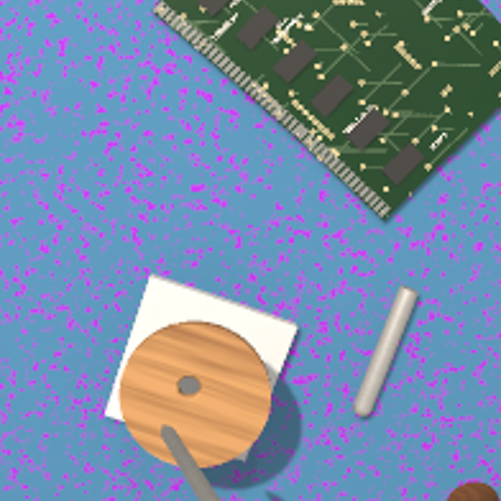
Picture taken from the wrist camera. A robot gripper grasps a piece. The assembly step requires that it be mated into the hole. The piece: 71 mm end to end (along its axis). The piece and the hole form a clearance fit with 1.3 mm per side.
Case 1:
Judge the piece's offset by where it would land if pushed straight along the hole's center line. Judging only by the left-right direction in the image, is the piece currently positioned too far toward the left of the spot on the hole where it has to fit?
Yes
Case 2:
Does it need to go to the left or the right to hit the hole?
right
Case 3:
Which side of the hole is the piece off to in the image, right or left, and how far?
Left, 4.5 mm
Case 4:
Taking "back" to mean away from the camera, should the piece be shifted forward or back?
back
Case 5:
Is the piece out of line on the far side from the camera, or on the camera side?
On the camera side, 3.8 mm.
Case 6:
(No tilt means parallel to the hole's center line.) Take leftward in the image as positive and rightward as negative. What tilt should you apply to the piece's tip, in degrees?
-16°
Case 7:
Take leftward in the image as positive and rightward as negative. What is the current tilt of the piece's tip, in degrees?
16°
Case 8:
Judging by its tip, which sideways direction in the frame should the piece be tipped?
Right
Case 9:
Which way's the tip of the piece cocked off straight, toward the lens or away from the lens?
Away
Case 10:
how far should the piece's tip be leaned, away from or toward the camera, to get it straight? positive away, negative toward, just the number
-4°
